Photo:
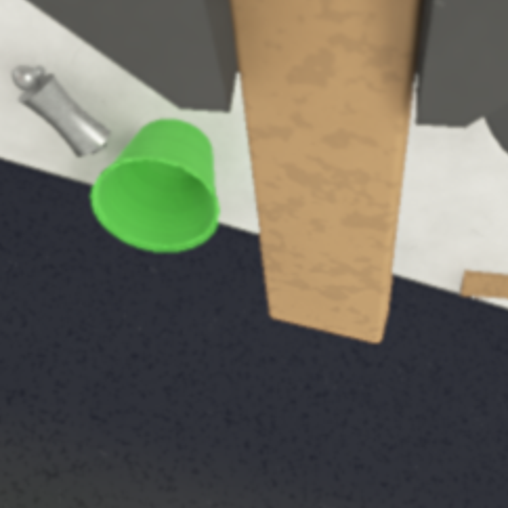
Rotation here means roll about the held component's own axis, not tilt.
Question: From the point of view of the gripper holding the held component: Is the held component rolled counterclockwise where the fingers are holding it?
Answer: no
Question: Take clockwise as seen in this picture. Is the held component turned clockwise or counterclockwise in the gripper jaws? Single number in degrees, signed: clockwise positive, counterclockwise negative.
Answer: 10
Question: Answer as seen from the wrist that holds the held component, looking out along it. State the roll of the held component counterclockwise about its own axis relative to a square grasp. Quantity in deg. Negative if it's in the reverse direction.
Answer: -10
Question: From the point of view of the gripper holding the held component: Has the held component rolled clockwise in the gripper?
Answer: yes
